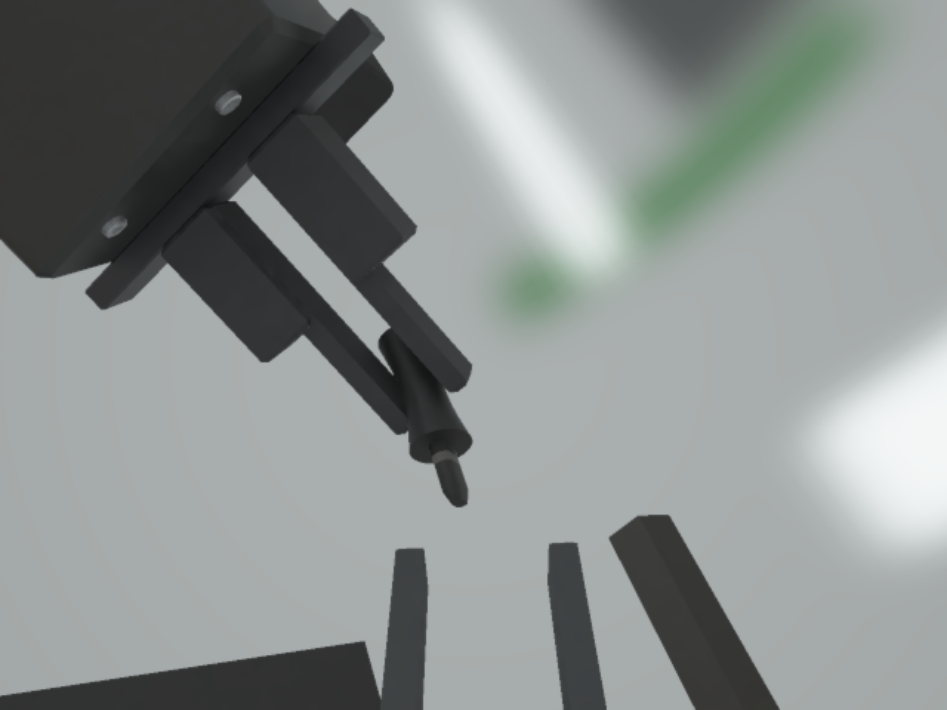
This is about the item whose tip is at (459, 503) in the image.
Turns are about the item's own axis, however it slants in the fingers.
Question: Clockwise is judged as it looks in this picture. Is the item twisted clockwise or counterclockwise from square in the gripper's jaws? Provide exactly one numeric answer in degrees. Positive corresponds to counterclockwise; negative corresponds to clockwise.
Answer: -9.5

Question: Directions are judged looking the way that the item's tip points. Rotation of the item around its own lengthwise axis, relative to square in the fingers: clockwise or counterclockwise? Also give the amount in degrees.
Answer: counterclockwise, 9.5 deg

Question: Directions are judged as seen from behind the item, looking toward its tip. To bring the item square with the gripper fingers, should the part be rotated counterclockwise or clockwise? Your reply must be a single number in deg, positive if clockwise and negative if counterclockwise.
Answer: 9.5

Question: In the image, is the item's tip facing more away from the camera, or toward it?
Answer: toward

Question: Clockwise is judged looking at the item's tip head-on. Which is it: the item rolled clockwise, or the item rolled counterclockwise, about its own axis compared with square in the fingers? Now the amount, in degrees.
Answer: clockwise, 9.5 deg
